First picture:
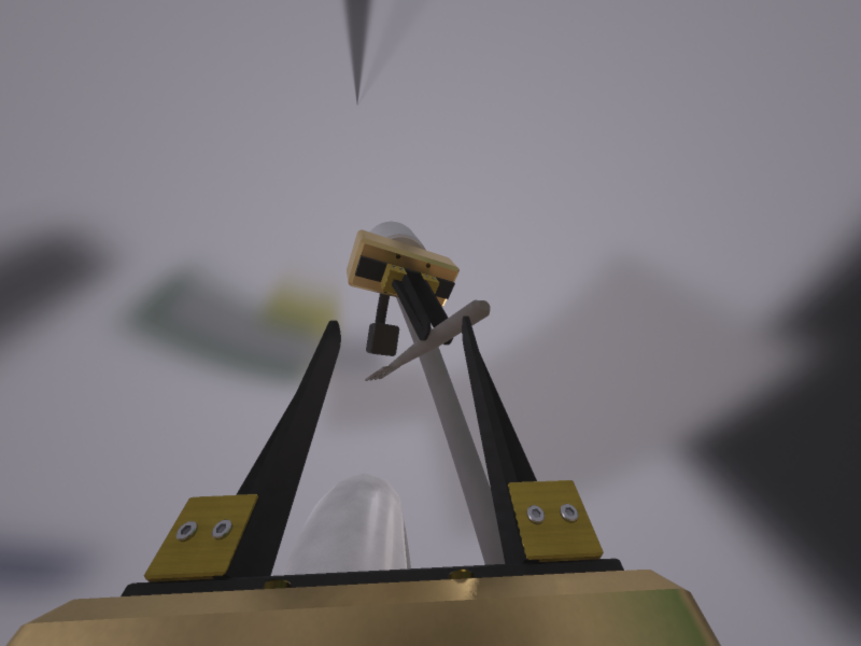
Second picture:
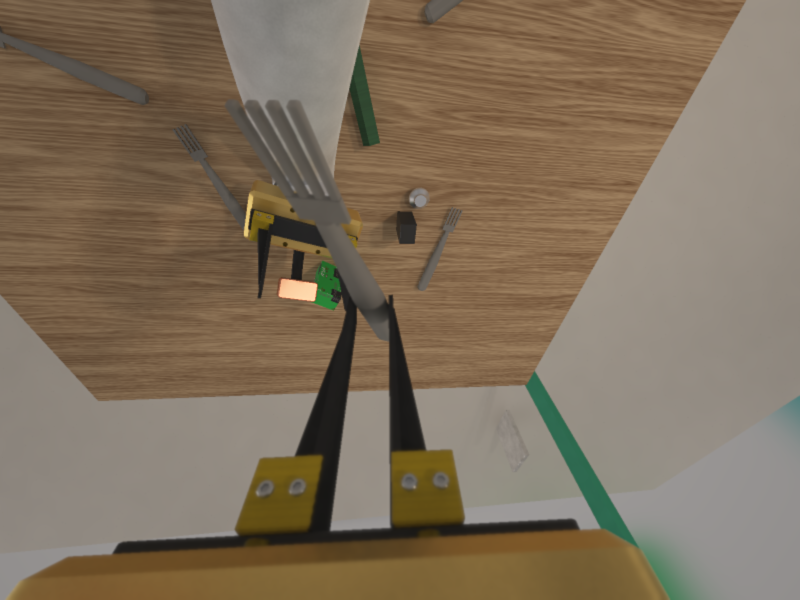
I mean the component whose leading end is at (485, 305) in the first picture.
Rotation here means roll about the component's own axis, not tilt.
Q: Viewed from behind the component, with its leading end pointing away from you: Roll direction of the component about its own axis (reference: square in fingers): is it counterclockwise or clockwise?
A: Clockwise

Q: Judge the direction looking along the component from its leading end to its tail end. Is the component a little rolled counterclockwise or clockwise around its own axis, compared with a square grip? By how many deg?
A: 17 degrees counterclockwise

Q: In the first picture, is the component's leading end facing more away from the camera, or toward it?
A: Toward

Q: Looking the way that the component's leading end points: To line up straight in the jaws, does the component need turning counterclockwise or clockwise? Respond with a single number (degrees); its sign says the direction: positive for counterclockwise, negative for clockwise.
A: 17

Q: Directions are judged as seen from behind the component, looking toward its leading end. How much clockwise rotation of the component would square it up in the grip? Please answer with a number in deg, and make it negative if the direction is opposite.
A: -17
